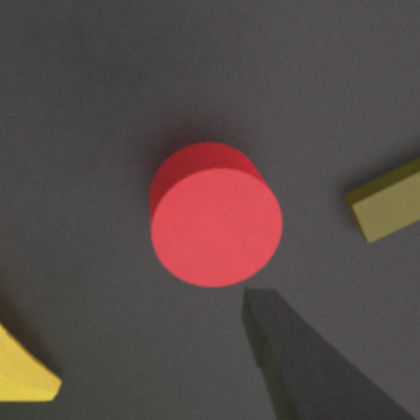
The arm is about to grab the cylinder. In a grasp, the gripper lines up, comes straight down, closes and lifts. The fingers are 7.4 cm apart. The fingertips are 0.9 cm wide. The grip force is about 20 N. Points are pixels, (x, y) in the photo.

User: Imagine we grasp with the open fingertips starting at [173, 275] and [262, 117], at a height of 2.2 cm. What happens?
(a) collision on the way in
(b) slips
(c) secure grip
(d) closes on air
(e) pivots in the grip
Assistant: c
